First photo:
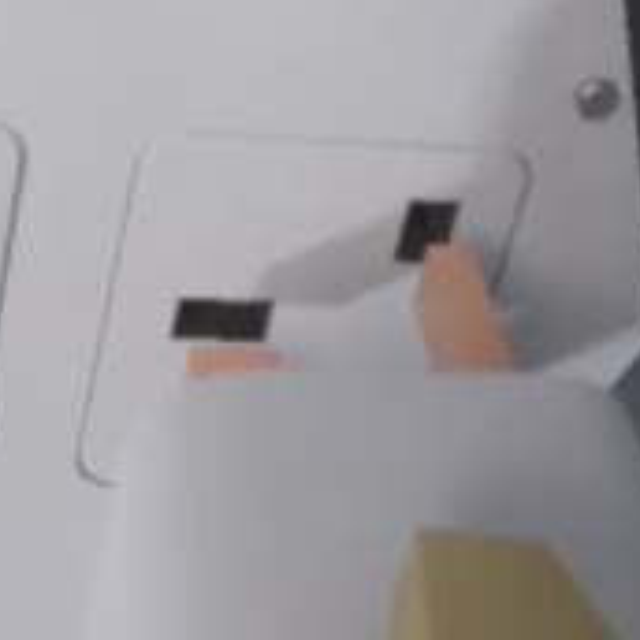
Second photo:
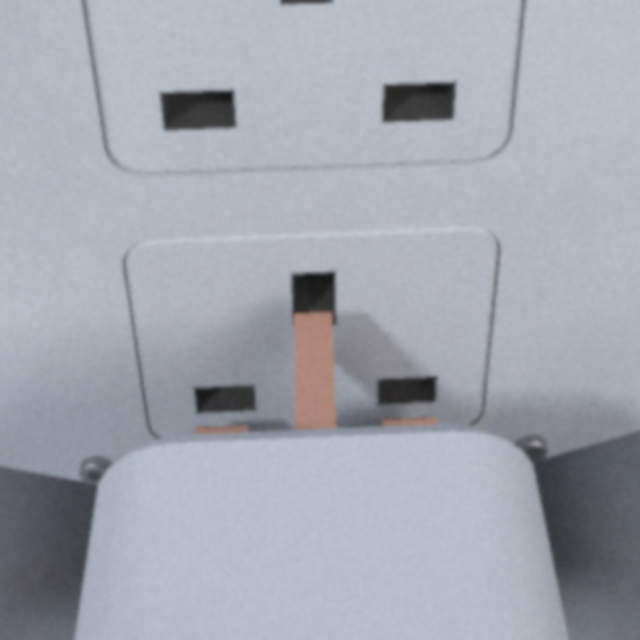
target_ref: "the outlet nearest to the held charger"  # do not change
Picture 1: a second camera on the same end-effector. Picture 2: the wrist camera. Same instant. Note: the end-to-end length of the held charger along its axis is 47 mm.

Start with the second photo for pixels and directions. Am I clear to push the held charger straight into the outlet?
Yes. It's lined up and straight, so push it straight in.
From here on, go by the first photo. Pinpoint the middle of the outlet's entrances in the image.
(302, 322)
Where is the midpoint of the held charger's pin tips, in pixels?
(311, 360)
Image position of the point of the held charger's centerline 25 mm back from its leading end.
(361, 627)
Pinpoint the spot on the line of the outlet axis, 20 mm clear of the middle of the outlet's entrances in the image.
(337, 511)
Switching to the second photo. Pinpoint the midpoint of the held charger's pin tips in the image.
(314, 377)
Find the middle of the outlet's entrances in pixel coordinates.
(315, 343)
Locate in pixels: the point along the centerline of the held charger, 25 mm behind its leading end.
(320, 610)
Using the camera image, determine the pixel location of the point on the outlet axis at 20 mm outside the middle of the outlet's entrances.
(321, 510)
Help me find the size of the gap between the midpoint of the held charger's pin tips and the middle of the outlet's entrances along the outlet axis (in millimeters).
4.4 mm
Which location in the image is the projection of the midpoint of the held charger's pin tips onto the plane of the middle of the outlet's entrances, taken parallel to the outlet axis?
(313, 345)
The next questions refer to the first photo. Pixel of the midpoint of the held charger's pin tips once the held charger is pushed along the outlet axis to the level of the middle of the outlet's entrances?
(304, 323)
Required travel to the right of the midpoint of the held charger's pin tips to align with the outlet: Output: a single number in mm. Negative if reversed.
-0.2
